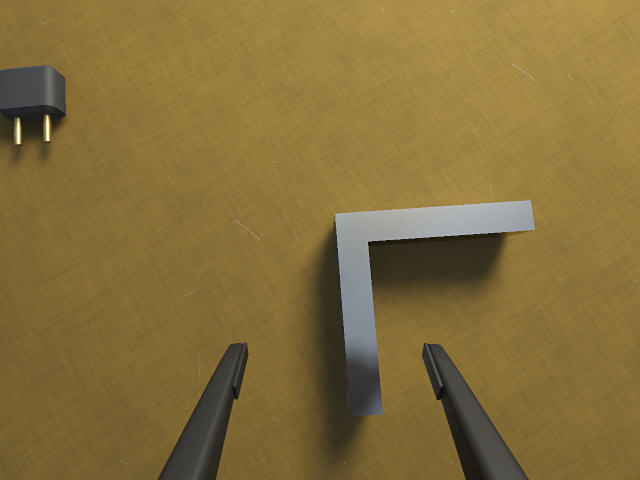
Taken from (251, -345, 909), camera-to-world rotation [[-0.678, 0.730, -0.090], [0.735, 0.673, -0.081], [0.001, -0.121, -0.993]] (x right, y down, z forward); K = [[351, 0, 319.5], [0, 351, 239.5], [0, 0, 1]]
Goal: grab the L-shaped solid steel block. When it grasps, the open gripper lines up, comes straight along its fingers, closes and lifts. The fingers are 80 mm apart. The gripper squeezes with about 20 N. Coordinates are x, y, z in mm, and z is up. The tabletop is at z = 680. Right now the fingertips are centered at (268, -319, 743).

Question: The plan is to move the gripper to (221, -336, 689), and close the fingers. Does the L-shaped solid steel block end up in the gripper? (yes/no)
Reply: yes
